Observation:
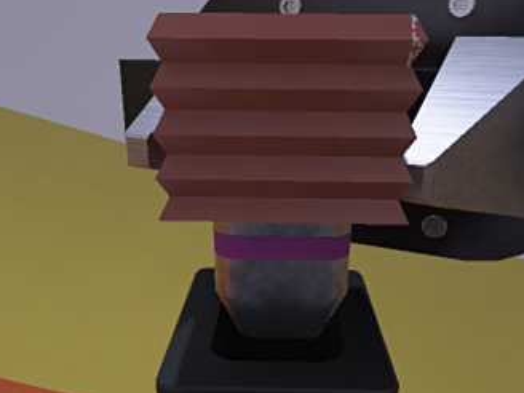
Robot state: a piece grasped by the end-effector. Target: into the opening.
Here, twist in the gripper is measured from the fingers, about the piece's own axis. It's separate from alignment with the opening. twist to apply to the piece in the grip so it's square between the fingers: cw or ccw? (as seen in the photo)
cw
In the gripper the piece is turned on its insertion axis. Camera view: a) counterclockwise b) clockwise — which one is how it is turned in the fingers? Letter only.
a
